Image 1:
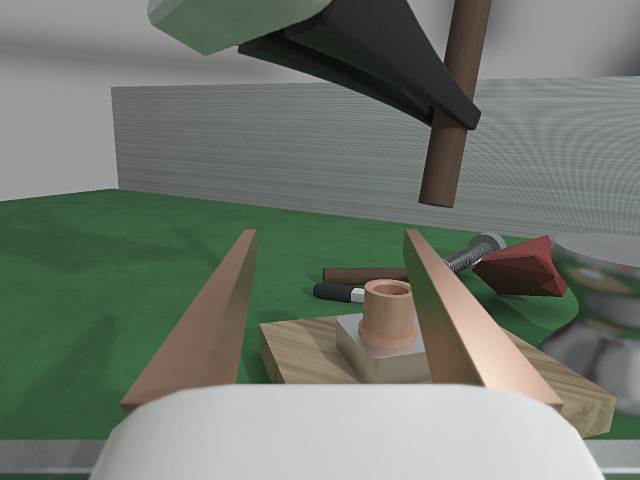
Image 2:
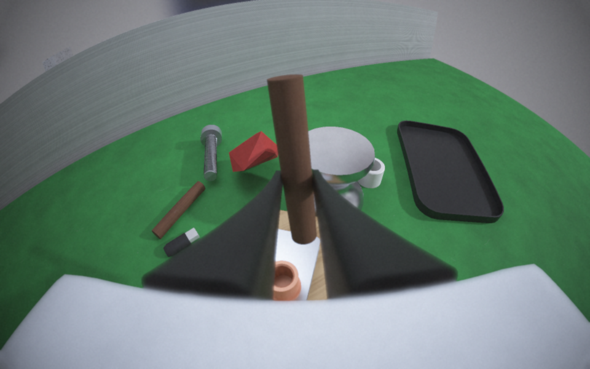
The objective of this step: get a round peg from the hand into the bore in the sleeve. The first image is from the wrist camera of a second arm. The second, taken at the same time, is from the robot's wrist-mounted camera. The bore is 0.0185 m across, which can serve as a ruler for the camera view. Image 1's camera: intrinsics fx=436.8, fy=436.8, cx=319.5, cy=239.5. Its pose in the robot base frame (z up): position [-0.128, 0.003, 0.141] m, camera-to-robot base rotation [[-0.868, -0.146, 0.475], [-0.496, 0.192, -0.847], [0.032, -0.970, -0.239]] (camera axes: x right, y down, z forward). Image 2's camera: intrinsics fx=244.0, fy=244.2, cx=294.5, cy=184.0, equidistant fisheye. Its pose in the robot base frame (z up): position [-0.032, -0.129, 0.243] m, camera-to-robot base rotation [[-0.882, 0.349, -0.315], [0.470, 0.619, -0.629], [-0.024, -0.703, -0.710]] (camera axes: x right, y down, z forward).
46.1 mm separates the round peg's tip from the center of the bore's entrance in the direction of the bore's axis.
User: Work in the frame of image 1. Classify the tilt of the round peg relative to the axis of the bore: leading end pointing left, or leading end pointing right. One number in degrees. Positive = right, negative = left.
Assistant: -5
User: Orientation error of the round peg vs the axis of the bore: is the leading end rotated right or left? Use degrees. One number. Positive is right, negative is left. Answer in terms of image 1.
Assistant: -5
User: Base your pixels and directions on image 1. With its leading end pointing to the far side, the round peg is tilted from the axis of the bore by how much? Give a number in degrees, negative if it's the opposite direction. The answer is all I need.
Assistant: -12
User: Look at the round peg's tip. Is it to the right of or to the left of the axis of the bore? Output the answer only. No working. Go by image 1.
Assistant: Right
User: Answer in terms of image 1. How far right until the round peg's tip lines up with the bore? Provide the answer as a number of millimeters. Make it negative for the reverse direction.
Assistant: -18.2
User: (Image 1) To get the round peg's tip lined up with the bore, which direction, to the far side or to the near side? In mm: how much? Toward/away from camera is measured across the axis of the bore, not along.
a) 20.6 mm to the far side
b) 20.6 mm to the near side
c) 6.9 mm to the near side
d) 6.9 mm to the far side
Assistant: d
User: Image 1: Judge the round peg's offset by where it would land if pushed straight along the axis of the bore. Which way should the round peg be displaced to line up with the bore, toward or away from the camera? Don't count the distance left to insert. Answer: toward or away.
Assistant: away
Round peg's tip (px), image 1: (435,205)
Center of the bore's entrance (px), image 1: (390,287)
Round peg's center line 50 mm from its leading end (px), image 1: (454,99)
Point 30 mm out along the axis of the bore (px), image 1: (395,232)
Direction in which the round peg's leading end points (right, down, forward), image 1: [-0.17, 0.98, 0.05]
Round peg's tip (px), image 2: (304,235)
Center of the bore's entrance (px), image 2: (281,275)
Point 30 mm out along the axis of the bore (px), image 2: (278,258)
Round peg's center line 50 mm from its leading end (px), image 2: (295,167)
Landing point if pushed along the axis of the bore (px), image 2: (303,266)
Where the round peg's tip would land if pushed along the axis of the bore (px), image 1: (426,296)
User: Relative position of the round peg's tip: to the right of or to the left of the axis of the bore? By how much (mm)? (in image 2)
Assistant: Right, 18.3 mm
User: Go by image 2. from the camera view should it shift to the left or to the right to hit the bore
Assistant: to the left
